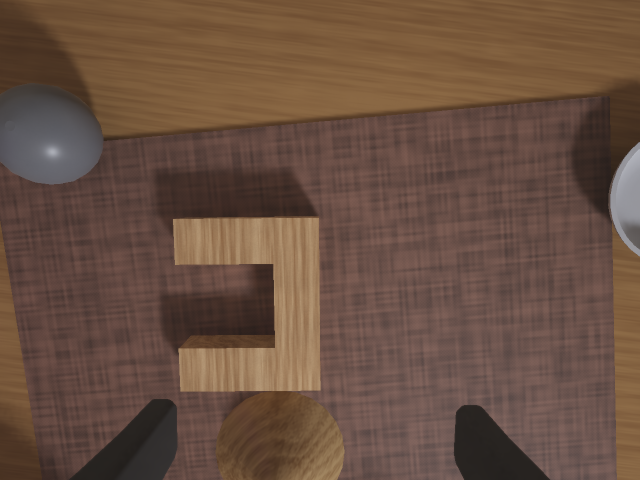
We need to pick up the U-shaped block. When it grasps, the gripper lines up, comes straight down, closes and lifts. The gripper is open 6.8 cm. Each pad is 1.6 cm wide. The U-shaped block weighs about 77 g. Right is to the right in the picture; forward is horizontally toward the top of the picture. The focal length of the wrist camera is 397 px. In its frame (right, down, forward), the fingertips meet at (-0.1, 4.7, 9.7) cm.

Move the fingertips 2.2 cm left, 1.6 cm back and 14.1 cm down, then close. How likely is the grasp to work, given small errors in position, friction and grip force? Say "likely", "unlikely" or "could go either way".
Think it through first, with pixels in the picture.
Open fingertips: (225, 320) and (338, 322)
Their height above the table: 1.4 cm
Way in: clear.
The fingers overlap it by 0.9 cm from their tips.
Width at the pads: 2.6 cm
Once gripped, the pads press on it head-on.
Weight: about 77 g
Center of mass: (262, 301), 2.5 cm horizontally from the middle of where it's gripped
The pads can hold that.
Answer: likely

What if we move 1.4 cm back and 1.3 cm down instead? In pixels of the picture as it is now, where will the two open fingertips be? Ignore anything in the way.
(196, 447) and (439, 452)

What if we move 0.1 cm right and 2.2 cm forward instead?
(177, 339) and (461, 345)
